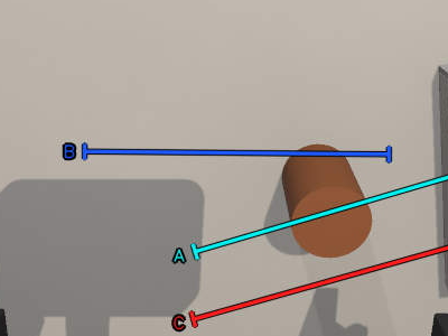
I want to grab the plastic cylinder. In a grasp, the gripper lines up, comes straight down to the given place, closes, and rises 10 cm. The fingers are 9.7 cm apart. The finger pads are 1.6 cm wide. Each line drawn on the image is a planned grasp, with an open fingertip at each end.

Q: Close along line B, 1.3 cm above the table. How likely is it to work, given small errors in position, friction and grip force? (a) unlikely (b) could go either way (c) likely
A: a
